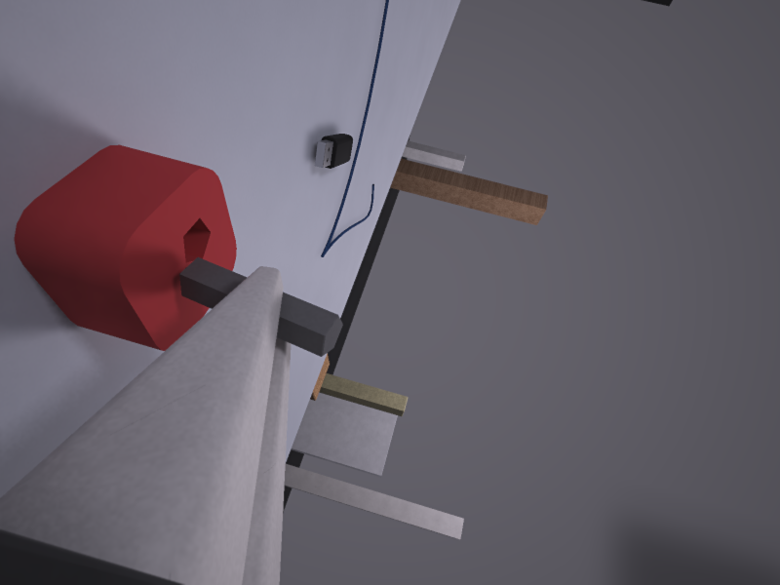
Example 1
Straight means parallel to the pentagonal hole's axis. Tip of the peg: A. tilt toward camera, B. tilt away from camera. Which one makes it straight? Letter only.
A
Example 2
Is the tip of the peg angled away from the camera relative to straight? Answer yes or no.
yes
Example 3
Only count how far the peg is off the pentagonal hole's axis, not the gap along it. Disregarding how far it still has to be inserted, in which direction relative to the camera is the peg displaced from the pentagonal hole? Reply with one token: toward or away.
toward
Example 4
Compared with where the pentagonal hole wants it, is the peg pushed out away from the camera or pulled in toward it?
Pulled in
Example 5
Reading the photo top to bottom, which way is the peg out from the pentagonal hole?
Toward the bottom
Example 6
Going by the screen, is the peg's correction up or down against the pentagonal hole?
The correction is up on the screen.
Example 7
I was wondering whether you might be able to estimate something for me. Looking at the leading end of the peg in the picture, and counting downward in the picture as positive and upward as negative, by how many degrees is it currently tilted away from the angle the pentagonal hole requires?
-6°
